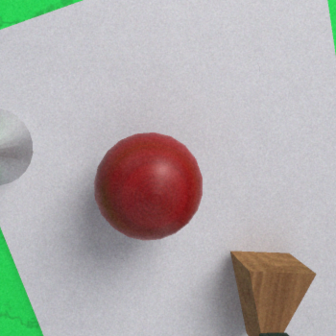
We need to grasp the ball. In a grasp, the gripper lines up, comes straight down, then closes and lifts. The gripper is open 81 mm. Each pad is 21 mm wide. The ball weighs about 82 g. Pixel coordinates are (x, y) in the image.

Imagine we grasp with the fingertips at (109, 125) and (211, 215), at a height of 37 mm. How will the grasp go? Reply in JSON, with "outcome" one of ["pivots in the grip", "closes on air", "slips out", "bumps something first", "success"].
{"outcome": "success"}
